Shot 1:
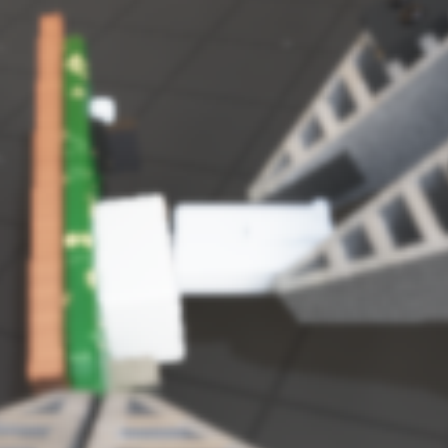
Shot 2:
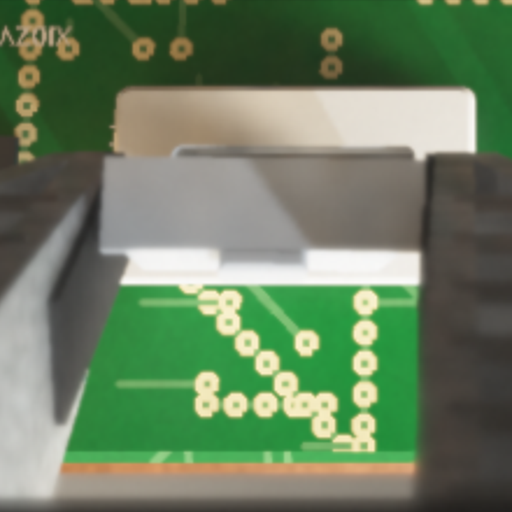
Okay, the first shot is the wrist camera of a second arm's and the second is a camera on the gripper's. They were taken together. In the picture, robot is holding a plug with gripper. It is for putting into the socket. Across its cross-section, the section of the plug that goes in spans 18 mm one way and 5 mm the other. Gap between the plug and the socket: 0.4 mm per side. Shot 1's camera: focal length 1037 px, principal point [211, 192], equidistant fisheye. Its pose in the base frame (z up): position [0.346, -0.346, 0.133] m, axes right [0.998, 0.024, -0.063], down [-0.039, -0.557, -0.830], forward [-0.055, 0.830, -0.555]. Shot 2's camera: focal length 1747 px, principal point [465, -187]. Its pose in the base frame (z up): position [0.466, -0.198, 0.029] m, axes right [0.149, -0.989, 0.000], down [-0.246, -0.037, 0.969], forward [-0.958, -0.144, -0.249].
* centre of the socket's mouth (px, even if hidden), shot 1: [171, 274]
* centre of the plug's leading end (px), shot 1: [175, 248]
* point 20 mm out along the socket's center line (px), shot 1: [285, 259]
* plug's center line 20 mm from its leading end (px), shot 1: [292, 247]
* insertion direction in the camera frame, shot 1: [-0.99, 0.12, -0.07]
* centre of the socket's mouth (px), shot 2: [292, 183]
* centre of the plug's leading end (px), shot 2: [262, 236]
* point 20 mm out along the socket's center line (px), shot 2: [263, 170]
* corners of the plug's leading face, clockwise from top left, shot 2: [143, 201], [382, 203], [381, 270], [139, 270]
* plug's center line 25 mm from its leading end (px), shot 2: [265, 206]
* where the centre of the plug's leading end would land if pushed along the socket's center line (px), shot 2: [264, 236]
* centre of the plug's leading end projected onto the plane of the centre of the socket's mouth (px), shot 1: [168, 249]
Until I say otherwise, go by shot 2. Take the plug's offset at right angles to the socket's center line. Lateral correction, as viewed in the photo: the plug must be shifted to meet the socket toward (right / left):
Right
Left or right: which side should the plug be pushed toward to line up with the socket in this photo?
right
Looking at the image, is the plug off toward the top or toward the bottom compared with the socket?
It's off toward the bottom of the image.
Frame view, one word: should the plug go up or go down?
up
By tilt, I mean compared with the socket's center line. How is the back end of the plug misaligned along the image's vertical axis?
Tilted up
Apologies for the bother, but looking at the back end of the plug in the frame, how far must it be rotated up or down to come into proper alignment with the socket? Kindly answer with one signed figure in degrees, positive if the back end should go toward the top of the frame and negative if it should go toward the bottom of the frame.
-3°
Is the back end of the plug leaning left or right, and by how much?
Right, 7°
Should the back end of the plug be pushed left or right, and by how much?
Left, 7°
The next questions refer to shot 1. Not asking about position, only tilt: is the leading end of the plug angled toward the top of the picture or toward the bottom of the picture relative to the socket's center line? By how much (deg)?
up, 7°
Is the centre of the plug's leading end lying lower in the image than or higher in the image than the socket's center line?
higher
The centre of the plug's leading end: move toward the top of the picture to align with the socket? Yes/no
no
